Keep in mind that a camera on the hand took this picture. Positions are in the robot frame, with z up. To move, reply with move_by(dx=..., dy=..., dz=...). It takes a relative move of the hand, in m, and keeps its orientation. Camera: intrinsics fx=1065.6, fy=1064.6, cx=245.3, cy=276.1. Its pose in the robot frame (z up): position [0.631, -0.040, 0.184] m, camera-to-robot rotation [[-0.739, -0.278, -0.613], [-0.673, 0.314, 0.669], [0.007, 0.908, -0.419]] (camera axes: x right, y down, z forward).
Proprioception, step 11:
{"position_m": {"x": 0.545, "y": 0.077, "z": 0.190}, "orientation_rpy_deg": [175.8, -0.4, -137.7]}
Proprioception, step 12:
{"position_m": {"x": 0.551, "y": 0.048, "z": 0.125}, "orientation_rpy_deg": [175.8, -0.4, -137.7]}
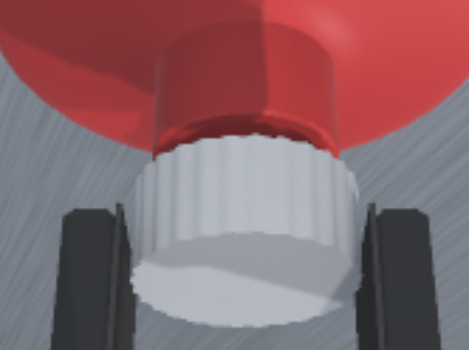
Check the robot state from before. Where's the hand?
{"x": 0.551, "y": 0.048, "z": 0.125}

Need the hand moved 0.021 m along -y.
move_by(dx=0.000, dy=-0.021, dz=0.000)

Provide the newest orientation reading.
[175.8, -0.4, -137.7]

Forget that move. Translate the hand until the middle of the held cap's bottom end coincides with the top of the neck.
move_by(dx=0.000, dy=0.000, dz=-0.005)

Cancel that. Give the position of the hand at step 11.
{"x": 0.545, "y": 0.077, "z": 0.190}
